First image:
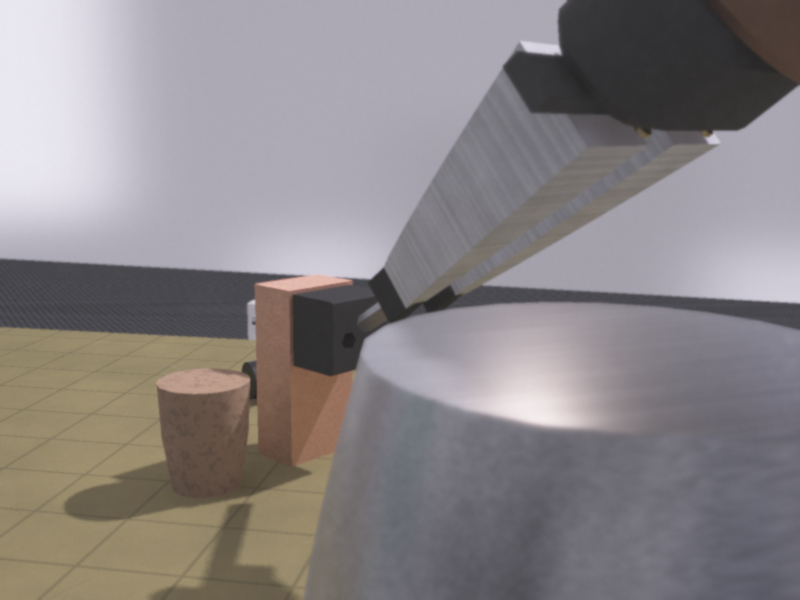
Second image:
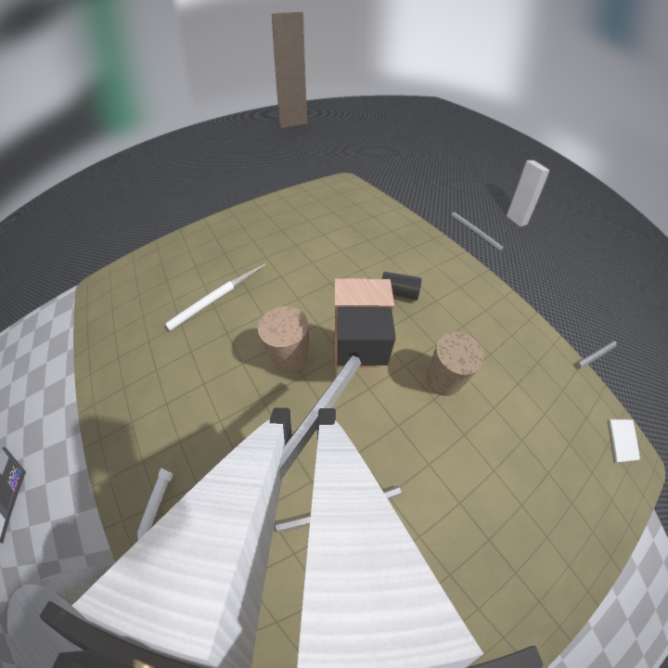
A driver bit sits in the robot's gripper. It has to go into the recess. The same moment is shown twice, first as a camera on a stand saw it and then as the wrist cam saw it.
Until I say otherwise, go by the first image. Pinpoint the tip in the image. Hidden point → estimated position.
(364, 323)

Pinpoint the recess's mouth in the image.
(348, 341)

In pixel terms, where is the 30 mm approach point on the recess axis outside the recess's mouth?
(404, 354)

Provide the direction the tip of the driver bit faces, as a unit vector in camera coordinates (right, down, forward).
[-0.33, 0.22, 0.92]

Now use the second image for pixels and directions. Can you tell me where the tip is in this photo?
(355, 361)

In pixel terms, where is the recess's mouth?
(353, 355)

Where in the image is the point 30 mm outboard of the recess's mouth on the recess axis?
(355, 403)

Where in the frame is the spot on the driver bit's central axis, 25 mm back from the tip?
(337, 386)

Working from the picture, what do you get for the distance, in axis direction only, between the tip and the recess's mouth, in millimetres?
8.6

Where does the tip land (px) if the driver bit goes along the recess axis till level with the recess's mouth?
(354, 347)

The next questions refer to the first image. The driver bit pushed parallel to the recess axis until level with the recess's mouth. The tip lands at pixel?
(349, 320)

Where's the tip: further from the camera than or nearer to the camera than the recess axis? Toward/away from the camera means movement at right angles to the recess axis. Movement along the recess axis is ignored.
Nearer

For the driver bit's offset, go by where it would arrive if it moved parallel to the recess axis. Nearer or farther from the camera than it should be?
nearer

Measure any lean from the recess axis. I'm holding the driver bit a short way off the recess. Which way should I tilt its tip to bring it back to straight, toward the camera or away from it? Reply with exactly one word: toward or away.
toward

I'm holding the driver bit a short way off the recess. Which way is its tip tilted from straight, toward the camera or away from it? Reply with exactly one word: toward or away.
away

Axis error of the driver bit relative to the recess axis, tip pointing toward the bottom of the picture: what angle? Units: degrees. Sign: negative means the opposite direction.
15

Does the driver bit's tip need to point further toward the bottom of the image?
No
